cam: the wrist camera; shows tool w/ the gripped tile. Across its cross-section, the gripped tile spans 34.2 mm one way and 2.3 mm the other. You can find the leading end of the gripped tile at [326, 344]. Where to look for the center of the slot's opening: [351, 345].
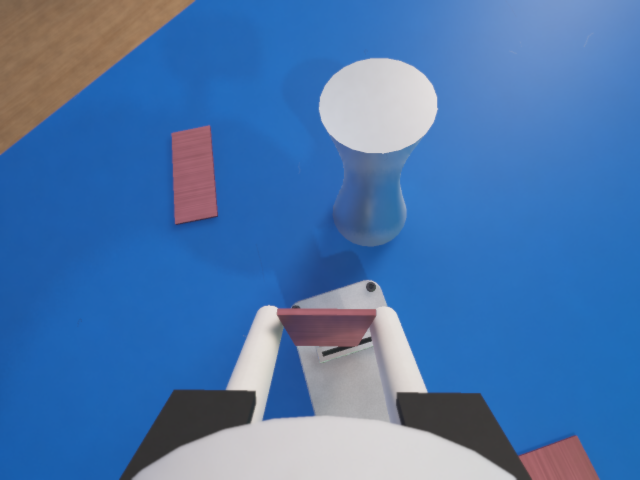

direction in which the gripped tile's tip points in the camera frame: [0.01, 0.38, 0.93]
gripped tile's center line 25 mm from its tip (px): [326, 337]
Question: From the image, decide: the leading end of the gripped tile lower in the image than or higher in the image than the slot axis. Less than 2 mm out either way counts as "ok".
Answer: ok
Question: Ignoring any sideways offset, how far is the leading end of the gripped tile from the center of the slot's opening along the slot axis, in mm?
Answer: Can't tell exactly when looking along the axis: roughly 0 to 22 mm. A side view would help.
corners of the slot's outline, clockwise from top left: [321, 351], [379, 333], [381, 338], [323, 356]
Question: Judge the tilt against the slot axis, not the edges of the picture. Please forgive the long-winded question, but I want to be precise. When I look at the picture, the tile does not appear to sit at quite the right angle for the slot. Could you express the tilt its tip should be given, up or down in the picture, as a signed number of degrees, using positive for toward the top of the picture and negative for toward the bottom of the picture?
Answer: +1.6°
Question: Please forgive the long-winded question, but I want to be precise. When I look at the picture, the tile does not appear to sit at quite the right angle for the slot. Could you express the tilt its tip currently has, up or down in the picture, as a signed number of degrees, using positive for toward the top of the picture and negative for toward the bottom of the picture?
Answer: -1.6°
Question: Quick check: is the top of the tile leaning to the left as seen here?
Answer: No.
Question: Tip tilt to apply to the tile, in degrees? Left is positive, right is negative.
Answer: -4.3°
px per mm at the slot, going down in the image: 1.8
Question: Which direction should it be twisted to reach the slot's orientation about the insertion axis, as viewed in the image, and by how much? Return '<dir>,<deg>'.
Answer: counterclockwise,17.1
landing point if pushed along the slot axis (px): [327, 345]
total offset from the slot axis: 13.9 mm
